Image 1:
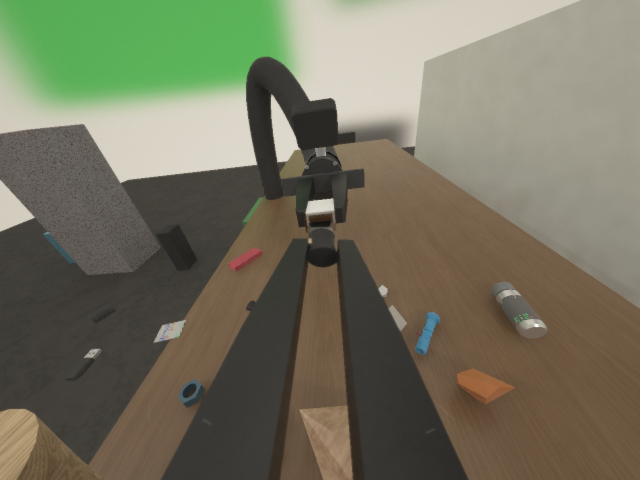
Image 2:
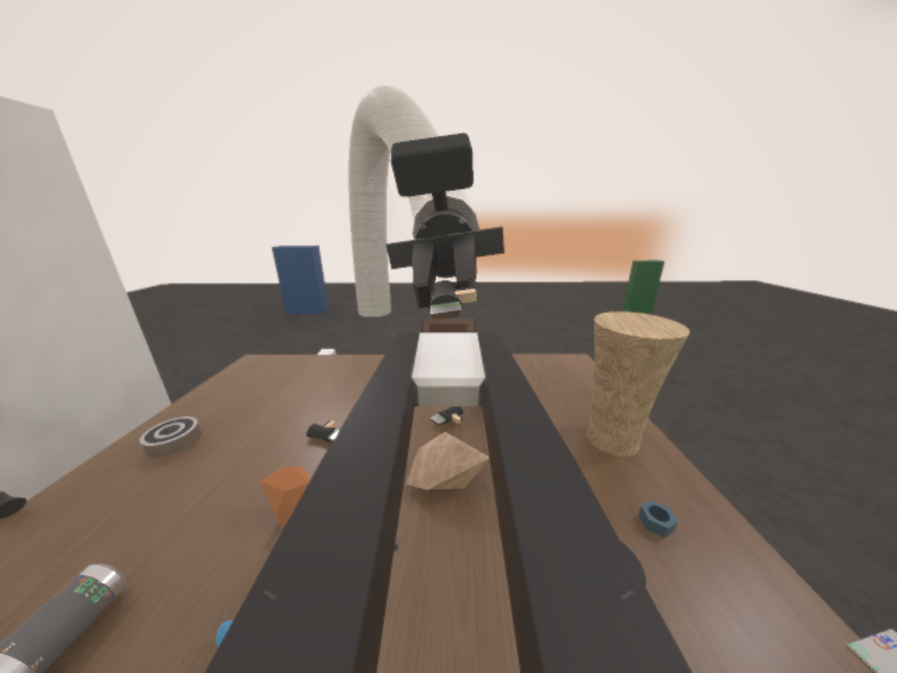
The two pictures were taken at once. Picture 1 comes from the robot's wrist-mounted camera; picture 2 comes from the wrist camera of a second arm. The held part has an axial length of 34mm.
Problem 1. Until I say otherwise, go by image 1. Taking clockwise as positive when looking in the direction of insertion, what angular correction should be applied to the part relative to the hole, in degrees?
-8°

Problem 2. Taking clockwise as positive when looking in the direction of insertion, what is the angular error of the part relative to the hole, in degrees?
8°

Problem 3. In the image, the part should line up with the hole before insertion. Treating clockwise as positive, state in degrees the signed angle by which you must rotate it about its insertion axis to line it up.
-8°

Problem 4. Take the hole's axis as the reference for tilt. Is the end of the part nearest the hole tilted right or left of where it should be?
left

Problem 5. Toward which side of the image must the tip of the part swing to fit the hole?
Right

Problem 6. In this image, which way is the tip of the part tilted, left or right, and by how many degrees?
Left, 3 degrees

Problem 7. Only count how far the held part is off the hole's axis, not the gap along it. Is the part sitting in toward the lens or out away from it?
in
